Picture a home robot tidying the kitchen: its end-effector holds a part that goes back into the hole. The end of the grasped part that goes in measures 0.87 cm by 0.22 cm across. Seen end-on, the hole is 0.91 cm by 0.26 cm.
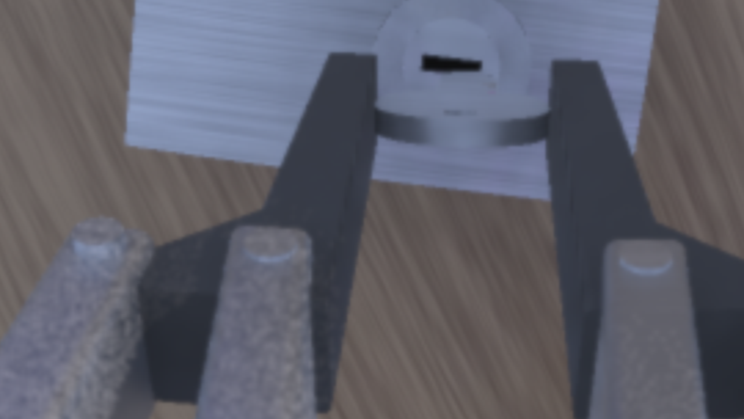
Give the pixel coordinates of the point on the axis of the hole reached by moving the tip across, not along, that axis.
[451, 68]
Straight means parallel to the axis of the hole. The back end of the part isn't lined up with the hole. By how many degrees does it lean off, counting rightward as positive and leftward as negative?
-3.6°
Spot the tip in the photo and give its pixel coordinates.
[472, 78]
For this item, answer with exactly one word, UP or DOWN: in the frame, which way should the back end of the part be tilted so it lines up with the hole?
DOWN
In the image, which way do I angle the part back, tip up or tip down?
Tip up
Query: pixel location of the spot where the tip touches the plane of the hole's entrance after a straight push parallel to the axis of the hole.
[472, 76]
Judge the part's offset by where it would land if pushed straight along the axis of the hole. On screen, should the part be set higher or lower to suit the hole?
higher
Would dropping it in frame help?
No
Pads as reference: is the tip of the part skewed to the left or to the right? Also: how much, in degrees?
2.4 deg right
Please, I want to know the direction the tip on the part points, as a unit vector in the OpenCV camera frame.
[0.06, -0.09, 0.99]
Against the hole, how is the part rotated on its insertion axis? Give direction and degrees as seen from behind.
Anticlockwise 5.8°
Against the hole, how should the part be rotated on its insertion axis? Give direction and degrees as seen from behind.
Clockwise 5.8°
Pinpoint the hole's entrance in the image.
[451, 65]
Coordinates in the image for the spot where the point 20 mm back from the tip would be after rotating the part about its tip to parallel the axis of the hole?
[475, 110]
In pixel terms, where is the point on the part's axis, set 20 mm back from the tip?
[466, 100]
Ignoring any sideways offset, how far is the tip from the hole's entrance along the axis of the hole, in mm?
Unclear when looking along the axis: probably 0 to 9 mm. A look from the side would settle it.
